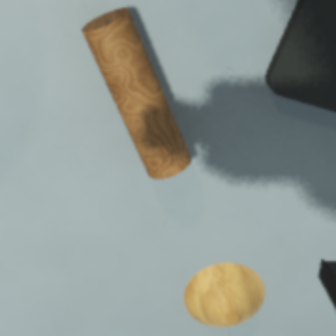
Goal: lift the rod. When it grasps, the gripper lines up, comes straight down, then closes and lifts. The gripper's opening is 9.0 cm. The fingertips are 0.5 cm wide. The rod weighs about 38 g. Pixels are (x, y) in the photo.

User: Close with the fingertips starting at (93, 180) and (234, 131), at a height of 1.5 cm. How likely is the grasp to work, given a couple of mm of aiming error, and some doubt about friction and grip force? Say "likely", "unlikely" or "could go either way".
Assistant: likely
